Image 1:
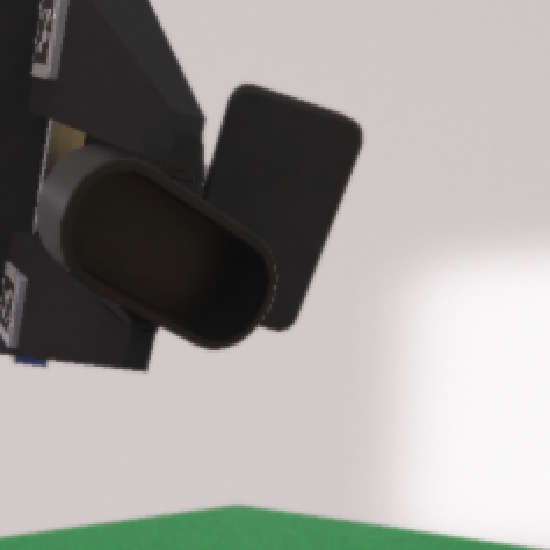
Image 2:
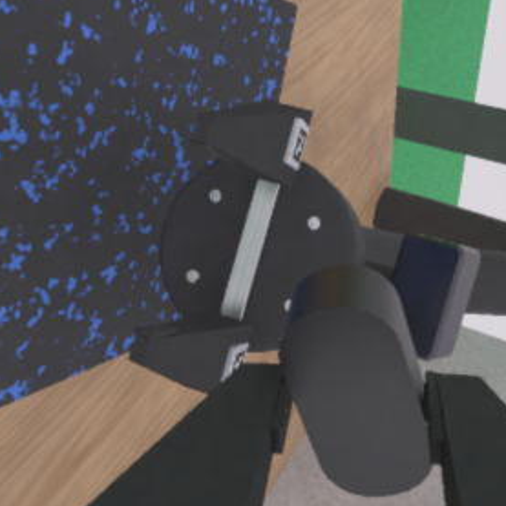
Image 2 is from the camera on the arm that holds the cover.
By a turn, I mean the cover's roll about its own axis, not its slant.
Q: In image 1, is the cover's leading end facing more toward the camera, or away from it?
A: Toward

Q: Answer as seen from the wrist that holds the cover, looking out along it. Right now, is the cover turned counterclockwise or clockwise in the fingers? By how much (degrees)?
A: 18° counterclockwise

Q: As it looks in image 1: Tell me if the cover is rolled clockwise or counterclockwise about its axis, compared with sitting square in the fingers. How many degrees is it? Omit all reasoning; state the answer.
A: 18° clockwise

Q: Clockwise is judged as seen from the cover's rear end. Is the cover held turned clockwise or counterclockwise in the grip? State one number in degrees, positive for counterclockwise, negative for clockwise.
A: 18

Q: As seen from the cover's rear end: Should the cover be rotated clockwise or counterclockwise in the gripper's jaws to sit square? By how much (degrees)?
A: 18° clockwise
